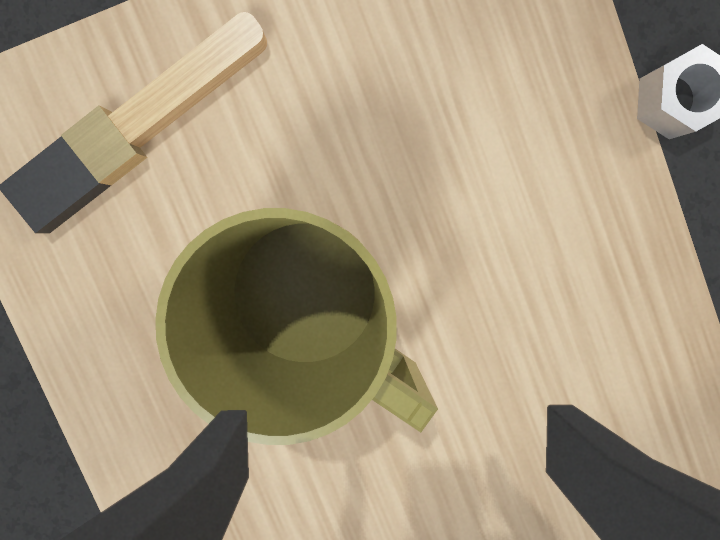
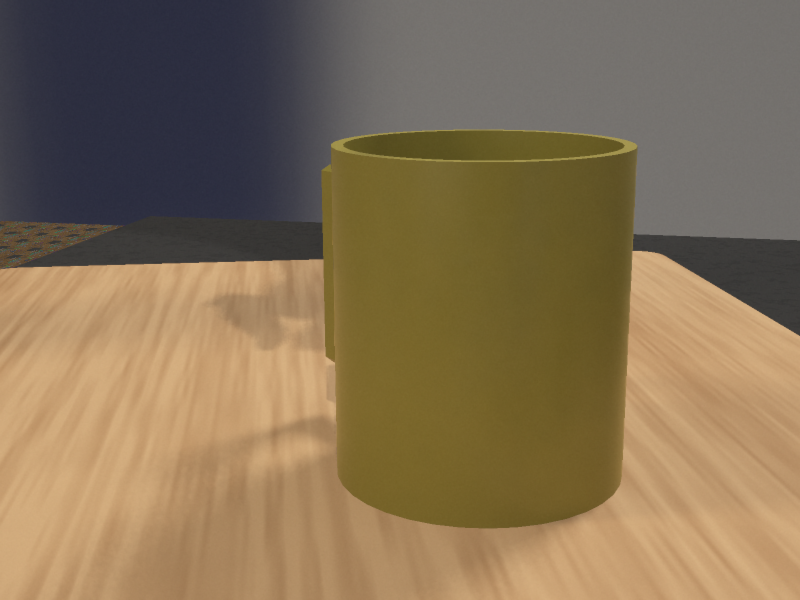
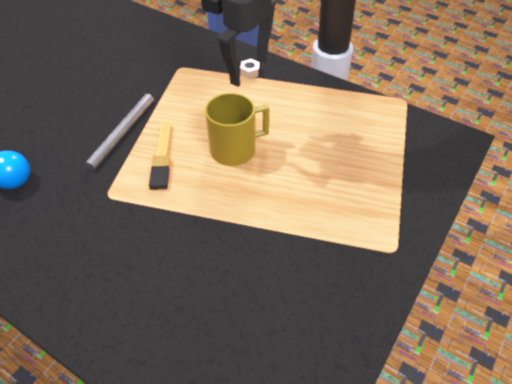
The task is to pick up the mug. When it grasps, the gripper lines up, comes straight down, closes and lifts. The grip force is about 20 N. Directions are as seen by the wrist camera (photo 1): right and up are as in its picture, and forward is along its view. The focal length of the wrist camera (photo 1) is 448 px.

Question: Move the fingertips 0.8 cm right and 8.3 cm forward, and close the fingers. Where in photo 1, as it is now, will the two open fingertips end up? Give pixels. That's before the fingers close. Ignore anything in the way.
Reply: (315, 367) and (482, 365)

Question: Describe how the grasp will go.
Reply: It's held firmly, and lifts cleanly.

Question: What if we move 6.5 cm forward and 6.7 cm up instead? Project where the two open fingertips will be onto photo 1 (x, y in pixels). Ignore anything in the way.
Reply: (291, 201) and (475, 199)

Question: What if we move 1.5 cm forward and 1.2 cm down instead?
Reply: (262, 466) and (523, 461)

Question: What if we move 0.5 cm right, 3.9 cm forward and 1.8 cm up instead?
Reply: (293, 341) and (511, 338)

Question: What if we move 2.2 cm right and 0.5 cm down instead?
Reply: (340, 465) and (638, 459)

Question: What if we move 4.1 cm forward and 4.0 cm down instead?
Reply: (278, 519) and (493, 515)

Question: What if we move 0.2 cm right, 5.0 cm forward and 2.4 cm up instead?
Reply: (289, 318) and (491, 315)

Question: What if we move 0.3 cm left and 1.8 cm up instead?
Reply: (233, 367) and (532, 362)
